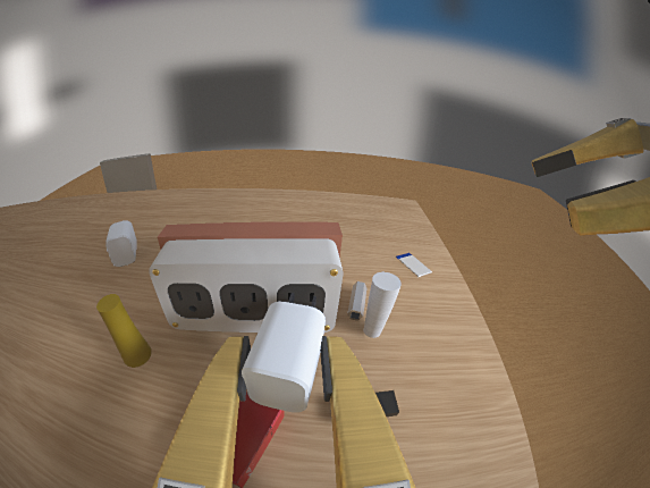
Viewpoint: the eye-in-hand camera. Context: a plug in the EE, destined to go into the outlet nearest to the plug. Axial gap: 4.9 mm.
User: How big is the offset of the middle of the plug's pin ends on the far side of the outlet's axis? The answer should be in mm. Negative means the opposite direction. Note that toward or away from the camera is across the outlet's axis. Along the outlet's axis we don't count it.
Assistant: -4

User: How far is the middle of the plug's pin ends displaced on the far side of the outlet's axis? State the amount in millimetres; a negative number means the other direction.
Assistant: -4

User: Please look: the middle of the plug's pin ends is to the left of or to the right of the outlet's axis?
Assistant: right

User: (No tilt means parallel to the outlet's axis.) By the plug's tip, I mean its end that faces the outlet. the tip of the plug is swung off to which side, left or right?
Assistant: right

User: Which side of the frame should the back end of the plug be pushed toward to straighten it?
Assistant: Right

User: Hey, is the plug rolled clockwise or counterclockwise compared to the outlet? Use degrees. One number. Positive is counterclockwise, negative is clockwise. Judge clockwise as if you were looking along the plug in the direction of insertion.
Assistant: 0

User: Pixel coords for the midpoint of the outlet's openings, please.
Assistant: (300, 303)

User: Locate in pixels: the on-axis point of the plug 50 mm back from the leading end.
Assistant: (280, 378)

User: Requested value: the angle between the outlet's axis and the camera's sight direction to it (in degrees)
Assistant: 44 degrees

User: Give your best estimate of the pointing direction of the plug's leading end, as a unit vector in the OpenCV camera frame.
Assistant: [0.25, -0.61, 0.75]

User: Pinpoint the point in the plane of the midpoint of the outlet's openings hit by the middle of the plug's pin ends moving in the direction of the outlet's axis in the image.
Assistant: (303, 298)
